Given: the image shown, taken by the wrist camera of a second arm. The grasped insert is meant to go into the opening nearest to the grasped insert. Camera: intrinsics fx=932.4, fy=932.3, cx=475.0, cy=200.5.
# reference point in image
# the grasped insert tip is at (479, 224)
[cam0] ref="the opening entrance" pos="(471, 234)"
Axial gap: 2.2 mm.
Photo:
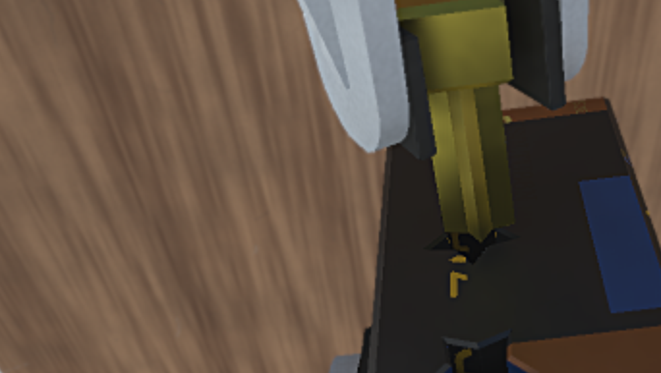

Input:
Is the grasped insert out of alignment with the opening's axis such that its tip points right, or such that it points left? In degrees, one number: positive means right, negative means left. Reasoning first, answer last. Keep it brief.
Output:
Tip at (479, 224)
30 mm back along its center line: (450, 20)
If it were straight, that would be at (449, 19)
The difference has a component of 0.8 px right
At about 8.4 px/mm, that's 0.8 / 8.4 = 0.1 mm
Its tail end leans asin(0.1 / 30) = 0° that way
So: 0
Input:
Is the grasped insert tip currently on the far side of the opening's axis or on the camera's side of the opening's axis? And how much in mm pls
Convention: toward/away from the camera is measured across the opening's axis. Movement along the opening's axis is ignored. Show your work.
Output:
Tip at (479, 224), opening at (471, 234)
Gap along the axis ≈ 2.2 mm
Pushed straight in, it lands at (481, 237)
Its miss has a component of 4.4 px towards the camera
Scale that way ≈ 4.17 px/mm
Offset = 4.4 / 4.17 = 1.1 mm
So: 1.1 mm to the camera's side
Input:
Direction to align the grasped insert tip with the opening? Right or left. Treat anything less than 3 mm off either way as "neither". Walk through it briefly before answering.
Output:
Tip at (479, 224), opening at (471, 234)
Gap along the axis ≈ 2.2 mm
Pushed straight in, it lands at (481, 237)
Its miss has a component of 10.2 px right
Scale that way ≈ 7.21 px/mm
Offset = 10.2 / 7.21 = 1.4 mm
So: neither
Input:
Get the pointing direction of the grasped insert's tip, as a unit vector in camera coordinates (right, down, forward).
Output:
[0.12, 0.82, 0.56]
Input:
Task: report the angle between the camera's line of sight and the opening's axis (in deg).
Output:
55
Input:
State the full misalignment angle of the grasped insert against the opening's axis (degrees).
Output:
1
